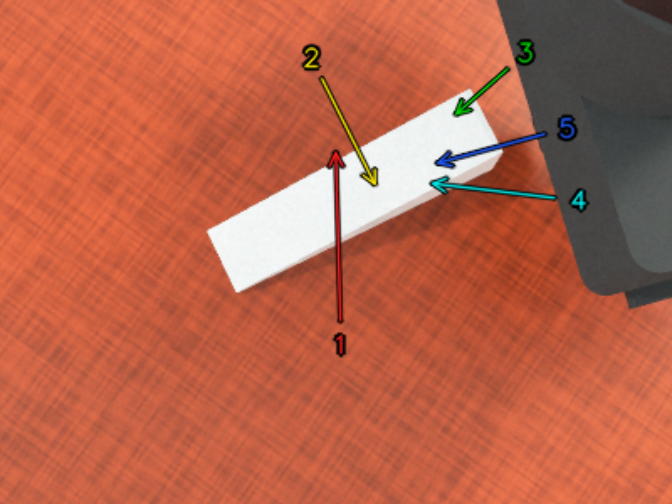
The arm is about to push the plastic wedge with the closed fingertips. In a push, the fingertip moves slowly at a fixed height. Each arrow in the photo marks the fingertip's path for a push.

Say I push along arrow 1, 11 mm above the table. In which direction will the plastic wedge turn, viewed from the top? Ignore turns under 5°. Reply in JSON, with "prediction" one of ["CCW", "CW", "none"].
{"prediction": "CW"}

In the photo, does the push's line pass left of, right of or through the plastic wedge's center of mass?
Left of it

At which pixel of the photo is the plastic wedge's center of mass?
(386, 178)
